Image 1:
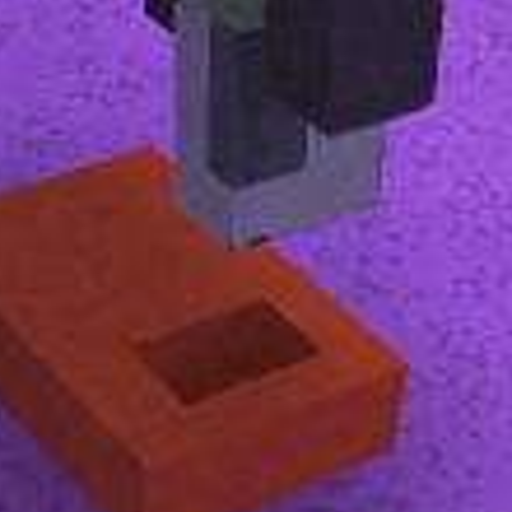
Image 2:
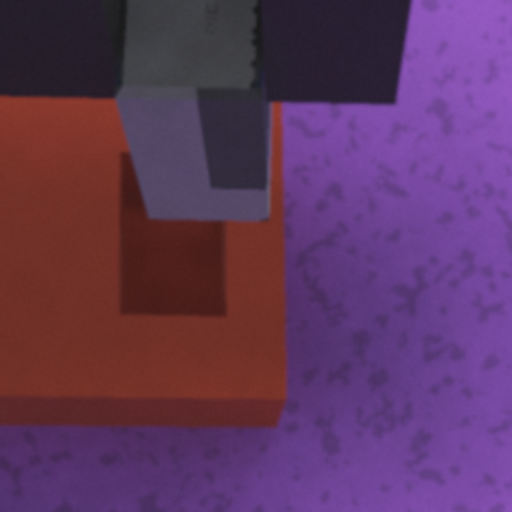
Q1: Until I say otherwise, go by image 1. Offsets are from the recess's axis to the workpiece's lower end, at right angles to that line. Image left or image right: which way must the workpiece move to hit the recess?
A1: Image left

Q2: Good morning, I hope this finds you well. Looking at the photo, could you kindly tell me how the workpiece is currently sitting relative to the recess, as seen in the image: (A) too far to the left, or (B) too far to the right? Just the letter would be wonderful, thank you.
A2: B

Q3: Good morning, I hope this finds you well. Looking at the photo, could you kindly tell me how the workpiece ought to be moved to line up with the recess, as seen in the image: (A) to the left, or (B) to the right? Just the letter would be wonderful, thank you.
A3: A

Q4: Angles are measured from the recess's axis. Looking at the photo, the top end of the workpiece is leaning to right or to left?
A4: left

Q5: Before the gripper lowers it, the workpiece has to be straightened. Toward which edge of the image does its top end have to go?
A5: Right

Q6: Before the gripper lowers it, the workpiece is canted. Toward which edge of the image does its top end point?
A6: Left

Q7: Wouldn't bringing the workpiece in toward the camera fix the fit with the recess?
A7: No

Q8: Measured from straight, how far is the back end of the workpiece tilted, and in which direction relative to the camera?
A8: 5°, away from the camera

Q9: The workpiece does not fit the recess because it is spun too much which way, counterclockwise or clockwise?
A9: clockwise

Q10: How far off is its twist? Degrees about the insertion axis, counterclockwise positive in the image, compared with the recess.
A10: -2

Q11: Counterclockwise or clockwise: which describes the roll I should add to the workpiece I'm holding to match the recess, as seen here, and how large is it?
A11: Counterclockwise, 2°.
